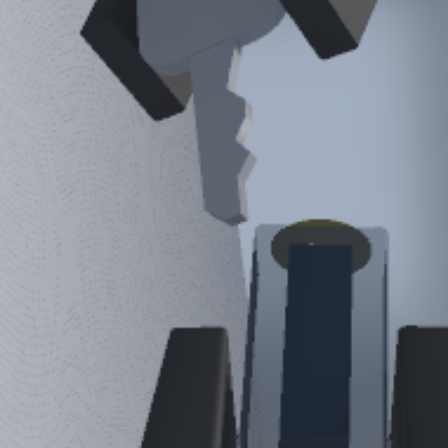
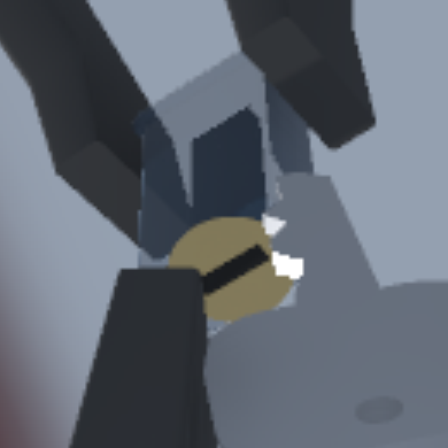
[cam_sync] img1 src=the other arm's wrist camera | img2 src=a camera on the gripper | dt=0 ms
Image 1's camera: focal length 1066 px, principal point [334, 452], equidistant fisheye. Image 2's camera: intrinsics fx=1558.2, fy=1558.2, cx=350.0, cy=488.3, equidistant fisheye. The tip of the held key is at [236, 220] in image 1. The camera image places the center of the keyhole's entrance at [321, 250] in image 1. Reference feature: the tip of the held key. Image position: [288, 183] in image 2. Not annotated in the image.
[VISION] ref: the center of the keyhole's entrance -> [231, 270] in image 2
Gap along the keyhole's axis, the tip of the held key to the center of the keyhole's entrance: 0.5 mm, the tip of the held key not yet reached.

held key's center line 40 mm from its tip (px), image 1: [212, 15]
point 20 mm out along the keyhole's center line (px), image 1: [325, 147]
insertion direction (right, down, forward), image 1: [-0.02, 0.90, -0.43]
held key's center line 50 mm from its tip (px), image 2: [374, 407]
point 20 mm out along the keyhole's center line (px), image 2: [236, 380]
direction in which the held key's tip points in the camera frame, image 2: [-0.17, -0.54, 0.83]
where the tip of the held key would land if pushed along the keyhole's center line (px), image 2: [288, 181]
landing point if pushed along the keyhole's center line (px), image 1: [236, 222]
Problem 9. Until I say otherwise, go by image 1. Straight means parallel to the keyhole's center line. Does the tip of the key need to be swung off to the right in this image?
No.
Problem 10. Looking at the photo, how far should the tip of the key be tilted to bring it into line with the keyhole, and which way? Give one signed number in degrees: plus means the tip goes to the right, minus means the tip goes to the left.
-10.0°
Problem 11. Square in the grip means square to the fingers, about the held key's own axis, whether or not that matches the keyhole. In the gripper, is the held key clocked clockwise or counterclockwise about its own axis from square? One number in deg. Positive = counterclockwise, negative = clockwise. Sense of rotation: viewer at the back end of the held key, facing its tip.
+7.2
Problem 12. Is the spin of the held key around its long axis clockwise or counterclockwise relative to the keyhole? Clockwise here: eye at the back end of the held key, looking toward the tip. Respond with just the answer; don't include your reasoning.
clockwise
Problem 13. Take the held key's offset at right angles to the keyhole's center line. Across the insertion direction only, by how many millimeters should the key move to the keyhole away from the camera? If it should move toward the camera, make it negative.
+5.4 mm
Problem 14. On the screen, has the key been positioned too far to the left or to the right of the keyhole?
It has been positioned too far to the left.
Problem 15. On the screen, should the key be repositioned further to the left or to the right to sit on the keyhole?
It should be repositioned further to the right.
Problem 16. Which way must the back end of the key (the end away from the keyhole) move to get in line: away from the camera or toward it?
Away from the camera
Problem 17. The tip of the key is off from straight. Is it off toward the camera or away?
away
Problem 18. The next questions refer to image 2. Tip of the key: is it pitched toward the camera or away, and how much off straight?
Away, 9.7°
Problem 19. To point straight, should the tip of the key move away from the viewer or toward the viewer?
toward
